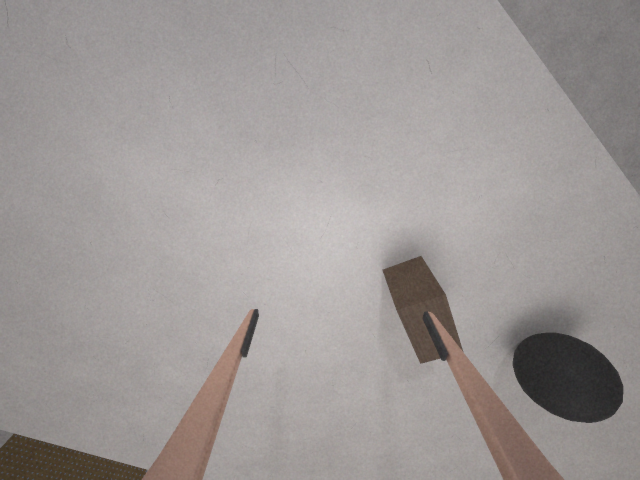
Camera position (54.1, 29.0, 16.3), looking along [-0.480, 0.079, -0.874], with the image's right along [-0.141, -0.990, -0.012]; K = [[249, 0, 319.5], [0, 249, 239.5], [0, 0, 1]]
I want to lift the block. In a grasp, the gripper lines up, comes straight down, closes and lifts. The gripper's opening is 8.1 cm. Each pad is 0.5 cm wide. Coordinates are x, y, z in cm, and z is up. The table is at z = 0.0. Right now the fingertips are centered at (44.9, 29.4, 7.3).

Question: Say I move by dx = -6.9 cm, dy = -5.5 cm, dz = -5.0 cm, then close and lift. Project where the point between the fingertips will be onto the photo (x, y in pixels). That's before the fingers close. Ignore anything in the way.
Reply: (415, 323)

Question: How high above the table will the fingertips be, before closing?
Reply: 2.4 cm

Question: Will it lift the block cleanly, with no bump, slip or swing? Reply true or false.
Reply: true

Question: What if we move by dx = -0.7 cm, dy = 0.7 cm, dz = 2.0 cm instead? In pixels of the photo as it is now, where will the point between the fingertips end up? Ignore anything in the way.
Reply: (328, 359)

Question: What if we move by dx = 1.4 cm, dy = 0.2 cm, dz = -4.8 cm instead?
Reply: (330, 241)
